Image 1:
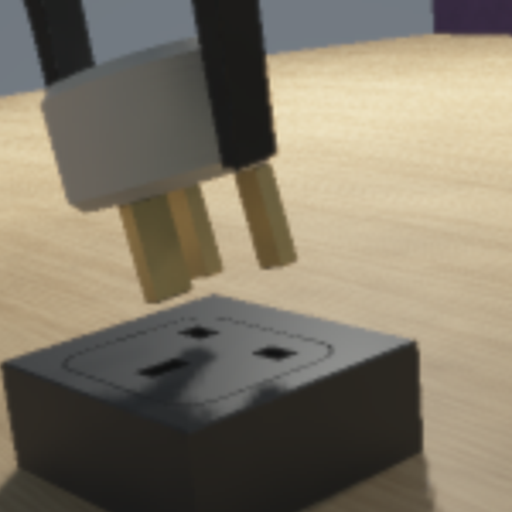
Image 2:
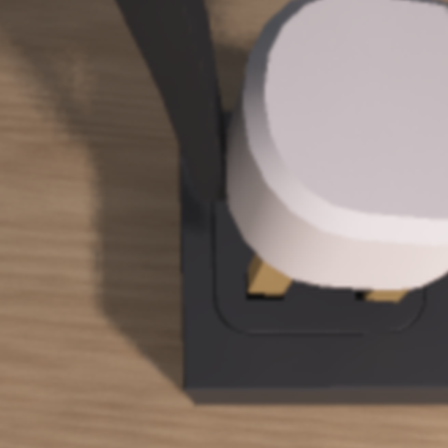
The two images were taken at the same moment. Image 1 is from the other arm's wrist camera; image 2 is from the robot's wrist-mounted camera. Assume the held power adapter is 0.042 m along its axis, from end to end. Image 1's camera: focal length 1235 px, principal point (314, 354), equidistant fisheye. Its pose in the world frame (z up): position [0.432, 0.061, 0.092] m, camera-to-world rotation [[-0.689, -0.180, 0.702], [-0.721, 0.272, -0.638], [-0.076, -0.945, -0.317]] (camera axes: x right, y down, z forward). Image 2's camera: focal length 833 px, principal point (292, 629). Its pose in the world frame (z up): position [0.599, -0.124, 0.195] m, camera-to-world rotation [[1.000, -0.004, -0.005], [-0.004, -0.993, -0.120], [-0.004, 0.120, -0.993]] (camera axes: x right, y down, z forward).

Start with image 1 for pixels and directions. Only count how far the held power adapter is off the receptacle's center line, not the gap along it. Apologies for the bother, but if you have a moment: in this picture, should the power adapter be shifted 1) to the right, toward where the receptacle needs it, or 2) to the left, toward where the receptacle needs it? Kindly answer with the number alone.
2
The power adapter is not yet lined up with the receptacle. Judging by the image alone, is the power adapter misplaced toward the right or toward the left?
Toward the right
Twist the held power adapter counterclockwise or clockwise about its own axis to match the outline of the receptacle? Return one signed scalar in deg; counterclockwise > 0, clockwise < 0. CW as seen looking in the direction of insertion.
0
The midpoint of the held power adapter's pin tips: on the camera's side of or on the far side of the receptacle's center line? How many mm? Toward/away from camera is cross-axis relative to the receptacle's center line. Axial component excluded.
far side, 2.4 mm
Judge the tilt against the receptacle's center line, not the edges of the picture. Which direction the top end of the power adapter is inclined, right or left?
It is inclined to the left.
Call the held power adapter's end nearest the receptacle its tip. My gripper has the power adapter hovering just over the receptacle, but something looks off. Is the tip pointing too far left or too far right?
Too far right.
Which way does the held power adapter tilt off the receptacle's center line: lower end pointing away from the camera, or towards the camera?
towards
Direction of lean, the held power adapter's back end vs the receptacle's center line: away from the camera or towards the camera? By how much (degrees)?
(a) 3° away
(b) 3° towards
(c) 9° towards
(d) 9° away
d
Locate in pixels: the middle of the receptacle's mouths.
(195, 356)
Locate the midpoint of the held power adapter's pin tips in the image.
(202, 286)
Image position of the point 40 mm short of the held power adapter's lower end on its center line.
(142, 72)
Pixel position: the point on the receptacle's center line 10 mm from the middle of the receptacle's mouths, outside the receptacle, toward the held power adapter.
(189, 303)
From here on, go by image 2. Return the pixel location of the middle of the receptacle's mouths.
(319, 236)
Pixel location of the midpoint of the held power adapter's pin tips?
(323, 233)
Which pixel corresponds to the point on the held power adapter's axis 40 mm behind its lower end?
(396, 118)
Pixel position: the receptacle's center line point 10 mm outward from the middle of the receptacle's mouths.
(320, 217)
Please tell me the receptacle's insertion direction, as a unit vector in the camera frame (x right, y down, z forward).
[0.00, -0.12, 0.99]
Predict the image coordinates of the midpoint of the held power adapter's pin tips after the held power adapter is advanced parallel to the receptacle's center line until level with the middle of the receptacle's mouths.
(321, 255)
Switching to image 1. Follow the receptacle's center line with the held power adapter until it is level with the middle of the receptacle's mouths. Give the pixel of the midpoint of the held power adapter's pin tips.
(209, 350)
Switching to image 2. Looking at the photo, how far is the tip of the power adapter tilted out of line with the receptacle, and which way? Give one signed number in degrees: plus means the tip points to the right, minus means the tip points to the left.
-12°
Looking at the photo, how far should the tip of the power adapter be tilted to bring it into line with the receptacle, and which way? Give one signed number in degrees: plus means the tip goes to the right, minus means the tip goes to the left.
12°
